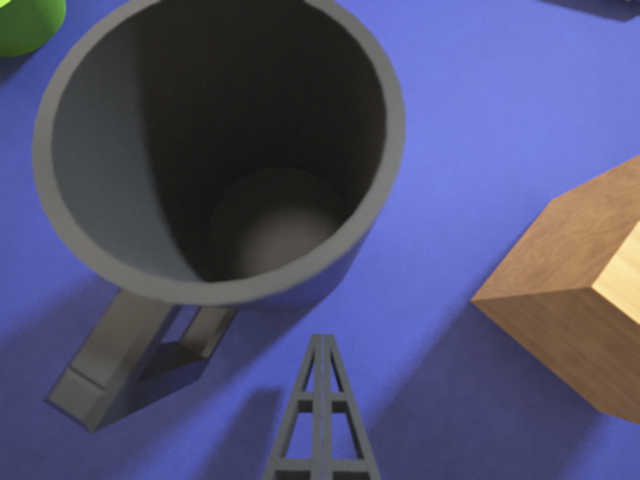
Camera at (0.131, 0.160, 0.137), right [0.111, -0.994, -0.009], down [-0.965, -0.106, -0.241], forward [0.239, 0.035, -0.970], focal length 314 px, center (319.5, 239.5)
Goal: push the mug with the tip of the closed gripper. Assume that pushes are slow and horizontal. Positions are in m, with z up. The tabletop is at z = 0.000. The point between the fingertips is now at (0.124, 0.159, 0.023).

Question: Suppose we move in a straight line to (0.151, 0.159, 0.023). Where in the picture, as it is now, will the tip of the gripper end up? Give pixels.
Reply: (330, 262)

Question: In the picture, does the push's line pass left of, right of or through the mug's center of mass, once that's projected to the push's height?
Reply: Right of it

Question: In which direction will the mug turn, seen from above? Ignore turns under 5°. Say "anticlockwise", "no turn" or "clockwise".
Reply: anticlockwise

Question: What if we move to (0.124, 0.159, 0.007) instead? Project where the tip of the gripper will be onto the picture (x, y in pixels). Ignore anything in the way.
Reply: (322, 337)
